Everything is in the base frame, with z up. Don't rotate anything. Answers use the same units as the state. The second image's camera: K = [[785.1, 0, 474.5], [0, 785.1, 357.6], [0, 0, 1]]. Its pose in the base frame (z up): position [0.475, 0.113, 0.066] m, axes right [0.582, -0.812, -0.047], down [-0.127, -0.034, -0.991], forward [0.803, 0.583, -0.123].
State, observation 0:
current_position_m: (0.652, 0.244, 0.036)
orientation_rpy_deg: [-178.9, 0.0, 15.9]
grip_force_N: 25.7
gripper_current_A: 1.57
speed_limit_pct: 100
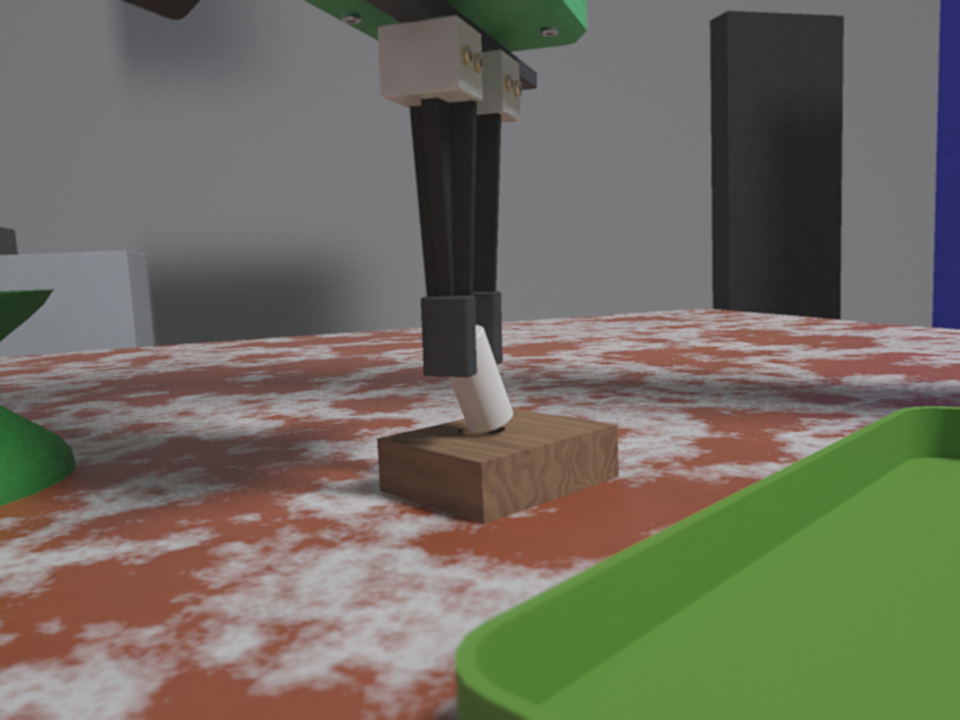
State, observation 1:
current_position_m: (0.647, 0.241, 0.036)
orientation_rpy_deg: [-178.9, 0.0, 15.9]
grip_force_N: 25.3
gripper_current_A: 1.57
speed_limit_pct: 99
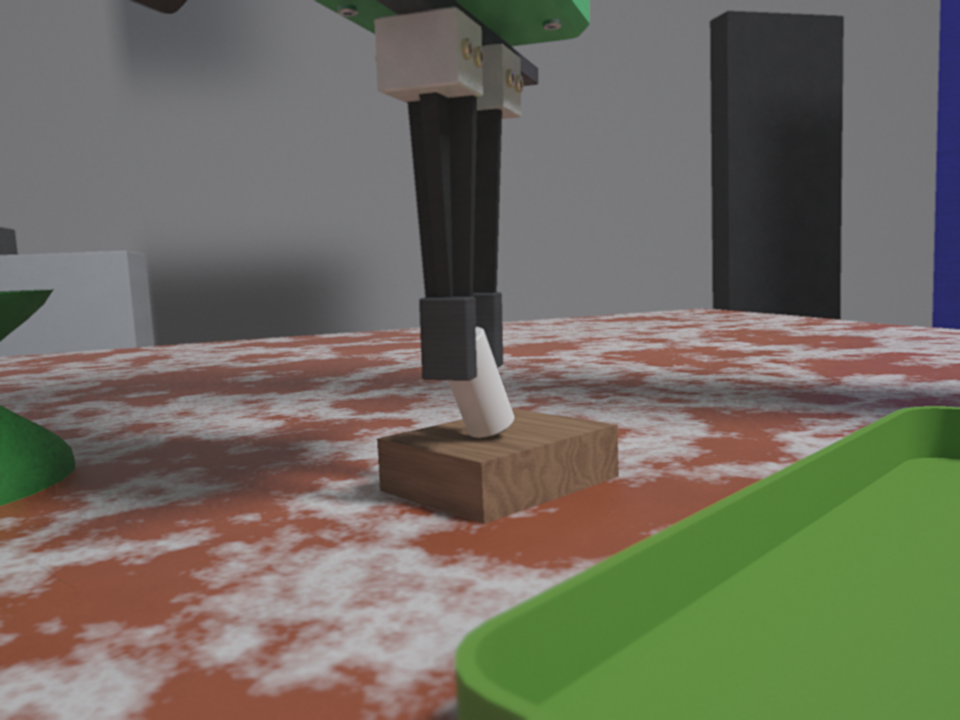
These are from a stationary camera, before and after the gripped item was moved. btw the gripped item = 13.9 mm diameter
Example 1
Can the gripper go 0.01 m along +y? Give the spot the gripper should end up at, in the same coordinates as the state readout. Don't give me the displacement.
(0.647, 0.251, 0.036)
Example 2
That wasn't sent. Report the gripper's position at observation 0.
(0.652, 0.244, 0.036)
